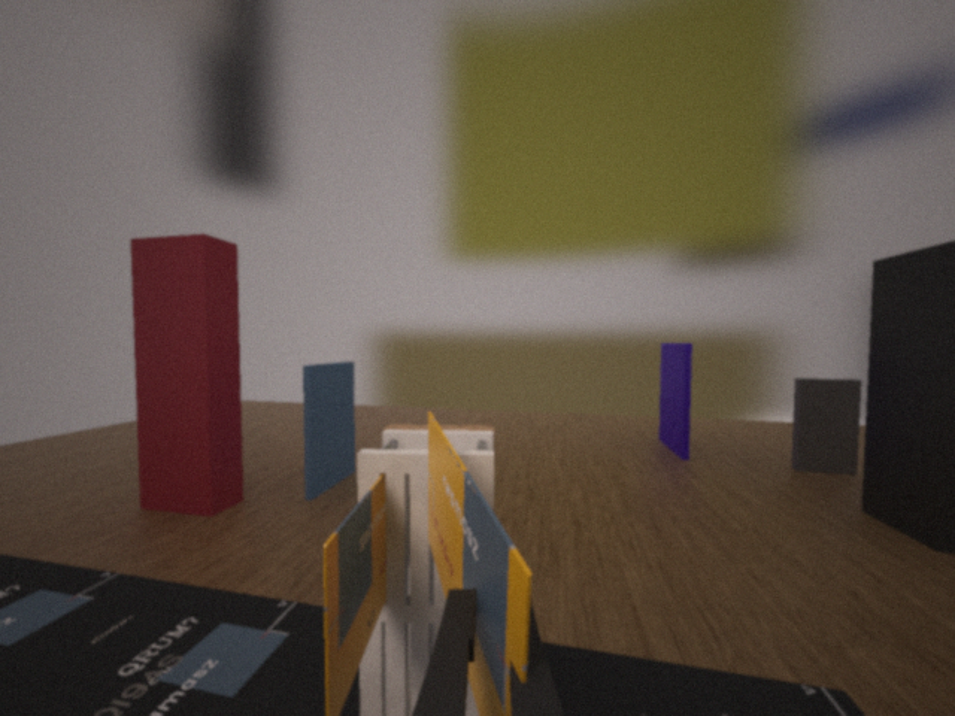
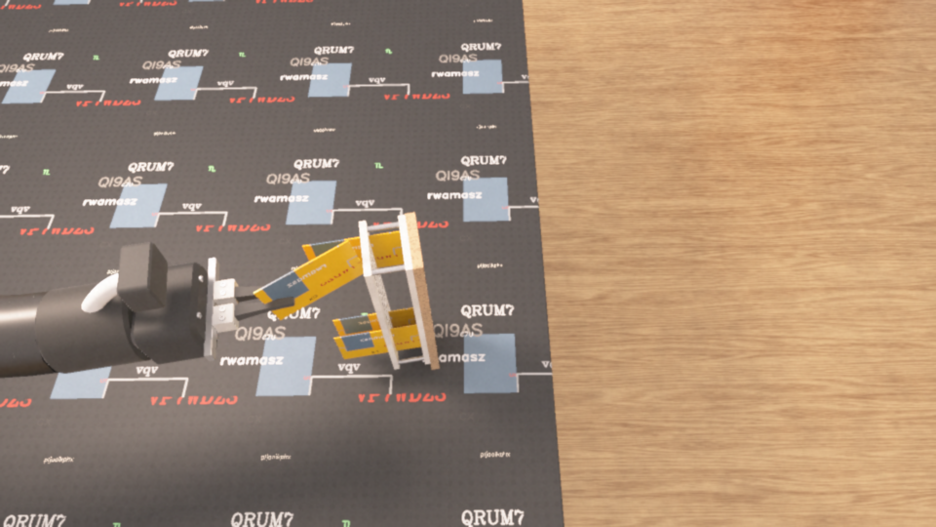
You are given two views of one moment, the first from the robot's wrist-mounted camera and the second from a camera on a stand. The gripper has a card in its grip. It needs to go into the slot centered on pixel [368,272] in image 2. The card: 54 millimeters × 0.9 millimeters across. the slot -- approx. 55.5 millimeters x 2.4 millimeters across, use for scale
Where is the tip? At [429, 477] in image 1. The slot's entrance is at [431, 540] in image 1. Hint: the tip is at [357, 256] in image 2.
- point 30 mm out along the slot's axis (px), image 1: [416, 590]
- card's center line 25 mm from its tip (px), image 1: [443, 513]
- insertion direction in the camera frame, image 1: [0.03, -0.04, 1.00]
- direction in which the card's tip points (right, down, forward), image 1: [-0.31, -0.16, 0.94]
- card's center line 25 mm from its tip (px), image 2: [331, 271]
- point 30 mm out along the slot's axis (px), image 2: [334, 277]
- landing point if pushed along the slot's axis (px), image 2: [363, 255]
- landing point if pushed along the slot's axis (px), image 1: [431, 473]

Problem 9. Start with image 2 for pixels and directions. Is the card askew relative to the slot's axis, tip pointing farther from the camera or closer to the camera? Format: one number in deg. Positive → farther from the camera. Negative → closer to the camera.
+5

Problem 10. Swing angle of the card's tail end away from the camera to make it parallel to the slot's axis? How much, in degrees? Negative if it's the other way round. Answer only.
+5

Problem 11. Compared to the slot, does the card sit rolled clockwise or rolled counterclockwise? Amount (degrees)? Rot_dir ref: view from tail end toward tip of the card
0 degrees

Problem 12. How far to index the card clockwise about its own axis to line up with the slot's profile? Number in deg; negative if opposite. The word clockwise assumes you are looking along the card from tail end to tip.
0

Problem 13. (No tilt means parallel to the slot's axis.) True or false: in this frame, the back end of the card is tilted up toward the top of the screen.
False

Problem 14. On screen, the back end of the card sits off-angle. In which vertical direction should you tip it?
Up

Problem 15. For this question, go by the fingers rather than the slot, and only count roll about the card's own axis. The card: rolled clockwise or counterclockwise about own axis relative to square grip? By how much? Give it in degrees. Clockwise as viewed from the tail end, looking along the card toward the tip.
1 degree clockwise

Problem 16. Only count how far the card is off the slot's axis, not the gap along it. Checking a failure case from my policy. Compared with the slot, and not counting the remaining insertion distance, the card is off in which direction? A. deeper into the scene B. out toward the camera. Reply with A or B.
B

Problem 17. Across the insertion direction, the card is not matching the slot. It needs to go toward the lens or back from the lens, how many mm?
Back from the lens, 23.6 mm.

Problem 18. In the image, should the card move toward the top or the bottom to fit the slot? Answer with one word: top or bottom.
bottom
